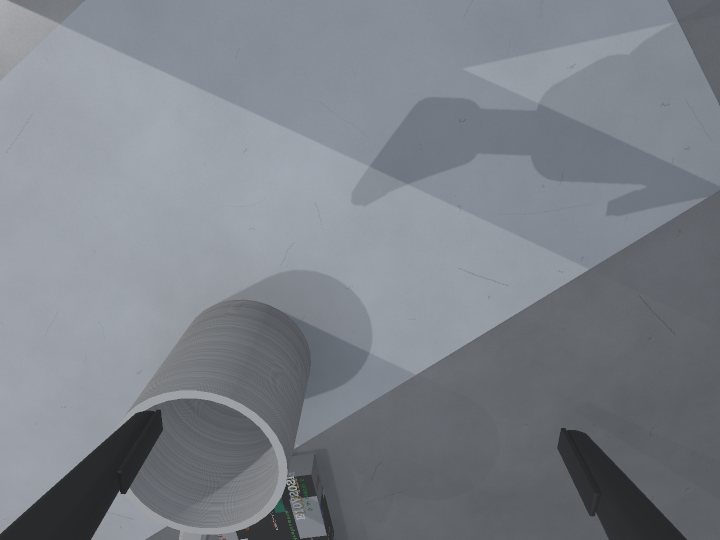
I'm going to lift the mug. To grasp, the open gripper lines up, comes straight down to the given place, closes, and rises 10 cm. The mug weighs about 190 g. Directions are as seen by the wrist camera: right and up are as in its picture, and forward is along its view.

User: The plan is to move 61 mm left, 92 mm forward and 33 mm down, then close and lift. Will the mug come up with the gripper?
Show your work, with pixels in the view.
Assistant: Open fingertips: (98, 436) and (343, 448)
Their height above the table: 65 mm
Way in: clear.
The fingers overlap it by 21 mm from their tips.
Width at the pads: 69 mm
Once gripped, the pads press on it about 10° from head-on.
Weight: about 190 g
Center of mass: (227, 408), 3 mm horizontally from the middle of where it's gripped
The pads can hold that.
Answer: Yes
